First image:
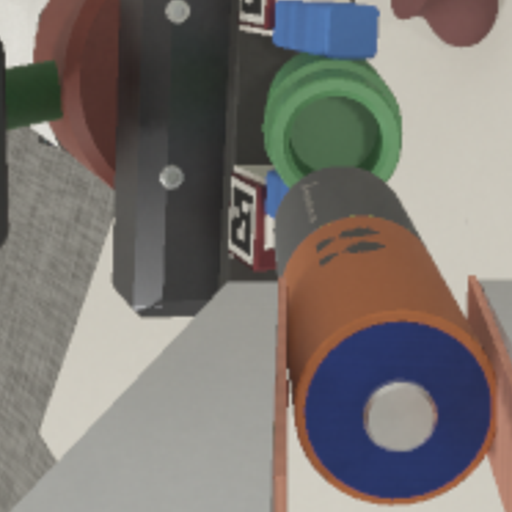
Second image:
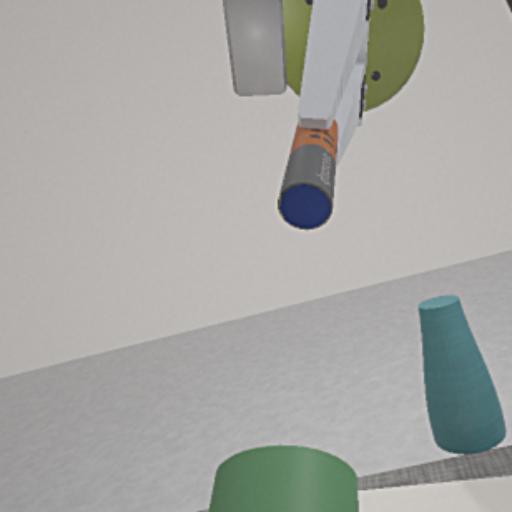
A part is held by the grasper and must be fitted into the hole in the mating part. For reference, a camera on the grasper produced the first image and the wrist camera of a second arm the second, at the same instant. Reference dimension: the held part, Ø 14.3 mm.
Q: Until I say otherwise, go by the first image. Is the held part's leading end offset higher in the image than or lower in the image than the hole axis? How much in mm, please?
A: Higher, 0.3 mm
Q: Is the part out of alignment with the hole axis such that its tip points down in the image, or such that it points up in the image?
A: Up
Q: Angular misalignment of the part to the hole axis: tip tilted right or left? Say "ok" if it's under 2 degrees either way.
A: Left
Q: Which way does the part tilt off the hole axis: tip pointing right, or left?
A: Left
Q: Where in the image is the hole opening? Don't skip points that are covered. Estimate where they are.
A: (336, 143)
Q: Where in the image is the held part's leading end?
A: (340, 230)
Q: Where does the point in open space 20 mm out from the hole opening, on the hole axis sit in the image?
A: (340, 162)
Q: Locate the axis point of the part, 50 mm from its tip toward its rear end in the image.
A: (398, 411)
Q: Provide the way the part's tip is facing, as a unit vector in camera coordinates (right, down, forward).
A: [-0.04, -0.21, 0.98]
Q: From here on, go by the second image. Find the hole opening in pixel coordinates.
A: (287, 478)
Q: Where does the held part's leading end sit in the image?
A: (305, 207)
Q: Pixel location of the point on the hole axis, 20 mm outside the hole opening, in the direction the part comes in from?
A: (295, 368)
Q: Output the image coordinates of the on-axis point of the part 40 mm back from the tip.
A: (315, 142)
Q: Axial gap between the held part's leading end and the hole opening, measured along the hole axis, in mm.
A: 68.6 mm
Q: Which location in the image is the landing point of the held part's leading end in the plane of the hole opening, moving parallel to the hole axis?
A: (284, 472)
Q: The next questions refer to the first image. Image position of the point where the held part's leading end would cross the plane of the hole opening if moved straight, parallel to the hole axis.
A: (324, 141)
